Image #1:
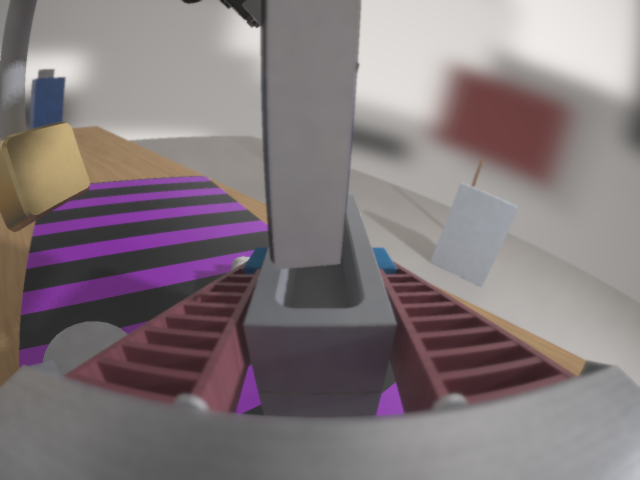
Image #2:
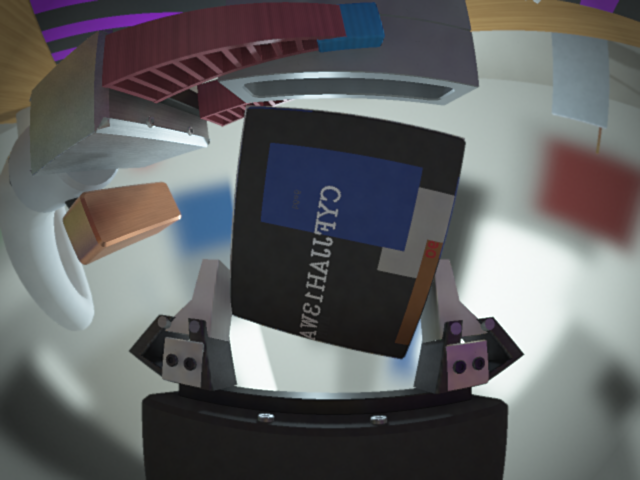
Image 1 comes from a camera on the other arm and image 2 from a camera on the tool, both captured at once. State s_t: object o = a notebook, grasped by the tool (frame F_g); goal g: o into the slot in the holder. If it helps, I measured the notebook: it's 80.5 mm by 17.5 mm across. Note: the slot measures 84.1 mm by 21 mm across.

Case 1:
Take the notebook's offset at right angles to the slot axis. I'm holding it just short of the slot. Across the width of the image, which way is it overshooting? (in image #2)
To the right.
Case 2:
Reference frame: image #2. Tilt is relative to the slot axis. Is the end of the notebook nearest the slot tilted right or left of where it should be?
right
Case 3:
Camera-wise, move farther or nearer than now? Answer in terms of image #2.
Farther
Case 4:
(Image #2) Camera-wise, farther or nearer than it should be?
Nearer
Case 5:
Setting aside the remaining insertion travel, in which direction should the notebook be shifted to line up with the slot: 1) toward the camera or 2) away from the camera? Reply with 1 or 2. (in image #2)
2
